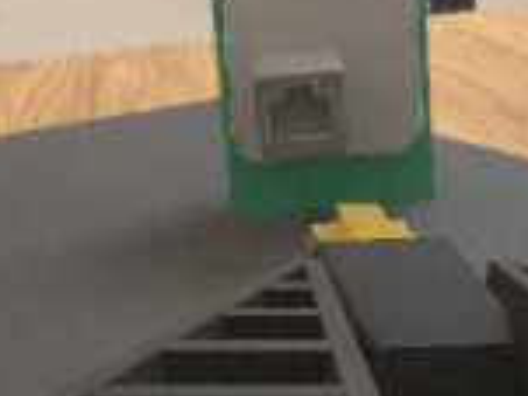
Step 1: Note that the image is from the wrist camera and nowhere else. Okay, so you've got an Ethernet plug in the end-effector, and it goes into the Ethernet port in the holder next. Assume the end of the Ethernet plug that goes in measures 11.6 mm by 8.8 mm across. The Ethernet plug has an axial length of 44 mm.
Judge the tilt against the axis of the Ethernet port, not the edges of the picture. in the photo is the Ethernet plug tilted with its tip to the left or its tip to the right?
left
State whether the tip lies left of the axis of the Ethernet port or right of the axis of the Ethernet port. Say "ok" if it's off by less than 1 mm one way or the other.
right
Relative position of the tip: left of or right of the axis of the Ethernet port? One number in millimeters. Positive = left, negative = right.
-3.3
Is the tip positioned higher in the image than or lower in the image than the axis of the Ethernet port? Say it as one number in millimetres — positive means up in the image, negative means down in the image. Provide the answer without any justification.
-0.4
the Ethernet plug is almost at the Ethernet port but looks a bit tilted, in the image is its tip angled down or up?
its tip is angled up.
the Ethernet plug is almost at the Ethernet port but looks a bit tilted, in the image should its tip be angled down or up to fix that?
its tip should be angled down.
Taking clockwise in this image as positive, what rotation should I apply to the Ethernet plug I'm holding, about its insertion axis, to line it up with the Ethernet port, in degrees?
-5.2°
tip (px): (356, 247)
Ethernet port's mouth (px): (301, 116)
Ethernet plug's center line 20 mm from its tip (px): (389, 303)
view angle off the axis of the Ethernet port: 10.8°
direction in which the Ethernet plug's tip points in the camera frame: [-0.10, -0.36, 0.93]
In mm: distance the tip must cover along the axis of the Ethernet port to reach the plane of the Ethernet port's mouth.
Hard to tell when looking along the axis: about 75 to 100 mm. A side view would settle it.
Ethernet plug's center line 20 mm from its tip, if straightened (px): (370, 299)
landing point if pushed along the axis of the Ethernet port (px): (319, 118)
